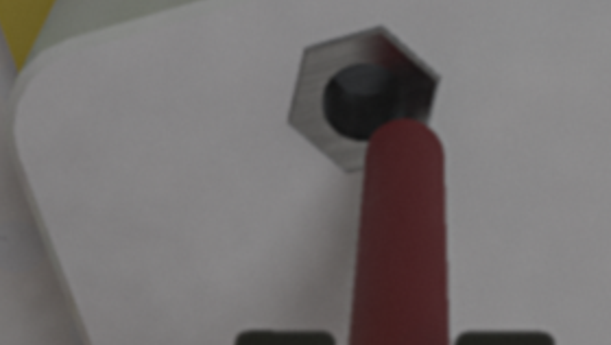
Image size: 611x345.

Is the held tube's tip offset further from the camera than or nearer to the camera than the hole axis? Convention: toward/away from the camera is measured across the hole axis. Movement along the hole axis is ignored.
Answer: Further
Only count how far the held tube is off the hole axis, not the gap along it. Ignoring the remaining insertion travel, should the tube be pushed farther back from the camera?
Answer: No.
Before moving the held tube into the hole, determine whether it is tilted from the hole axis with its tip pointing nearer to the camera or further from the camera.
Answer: Further
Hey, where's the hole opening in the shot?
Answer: [363, 102]
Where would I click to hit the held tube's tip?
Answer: [404, 157]
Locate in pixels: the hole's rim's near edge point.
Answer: [364, 63]
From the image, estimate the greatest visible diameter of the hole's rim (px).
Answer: 85
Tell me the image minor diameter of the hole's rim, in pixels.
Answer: 79
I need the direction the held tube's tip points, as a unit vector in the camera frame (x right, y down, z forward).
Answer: [-0.01, -0.19, 0.98]
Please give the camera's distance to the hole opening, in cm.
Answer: 24.3 cm
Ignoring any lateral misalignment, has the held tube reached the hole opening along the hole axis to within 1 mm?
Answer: No
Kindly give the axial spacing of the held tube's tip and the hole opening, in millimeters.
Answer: 9.8
